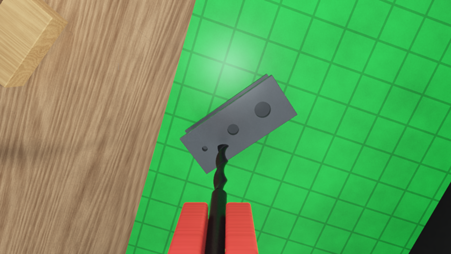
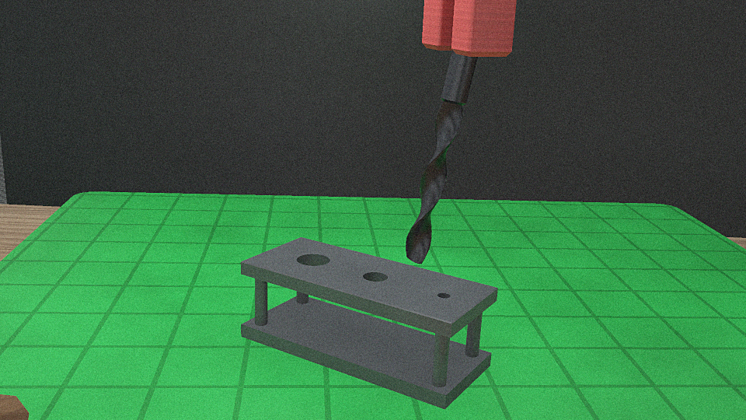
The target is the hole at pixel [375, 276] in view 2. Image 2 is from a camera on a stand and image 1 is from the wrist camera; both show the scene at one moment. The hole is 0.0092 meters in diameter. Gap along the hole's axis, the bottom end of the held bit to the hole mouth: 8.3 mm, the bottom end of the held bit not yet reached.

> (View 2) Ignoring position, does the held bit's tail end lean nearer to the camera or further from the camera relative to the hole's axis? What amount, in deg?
Further, 4 deg
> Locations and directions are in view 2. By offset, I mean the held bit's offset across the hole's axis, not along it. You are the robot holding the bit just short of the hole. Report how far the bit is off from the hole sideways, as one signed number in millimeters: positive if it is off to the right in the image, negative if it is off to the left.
+13.7 mm
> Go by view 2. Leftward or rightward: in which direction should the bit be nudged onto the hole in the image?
Leftward
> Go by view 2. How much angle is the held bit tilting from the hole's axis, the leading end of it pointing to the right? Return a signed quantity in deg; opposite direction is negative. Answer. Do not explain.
-10
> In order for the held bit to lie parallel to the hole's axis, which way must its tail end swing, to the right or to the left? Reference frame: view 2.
Left
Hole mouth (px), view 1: (233,129)
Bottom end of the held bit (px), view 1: (223,146)
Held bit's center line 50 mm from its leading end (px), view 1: (220,186)
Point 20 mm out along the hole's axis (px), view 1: (233,136)
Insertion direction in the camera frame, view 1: [0.01, -0.24, 0.97]
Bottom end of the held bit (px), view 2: (414,259)
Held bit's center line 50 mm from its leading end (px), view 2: (447,124)
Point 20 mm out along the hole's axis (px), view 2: (377,224)
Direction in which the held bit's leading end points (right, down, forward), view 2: [-0.22, 0.95, 0.23]
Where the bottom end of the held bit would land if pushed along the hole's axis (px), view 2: (412,281)
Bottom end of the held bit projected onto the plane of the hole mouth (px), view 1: (223,143)
